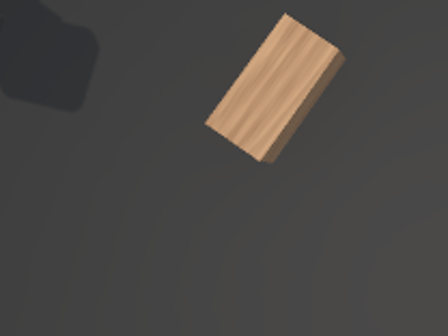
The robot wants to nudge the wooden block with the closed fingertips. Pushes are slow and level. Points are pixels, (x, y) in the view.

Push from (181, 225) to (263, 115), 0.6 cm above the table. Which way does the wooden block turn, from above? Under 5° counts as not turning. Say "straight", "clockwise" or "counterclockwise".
straight
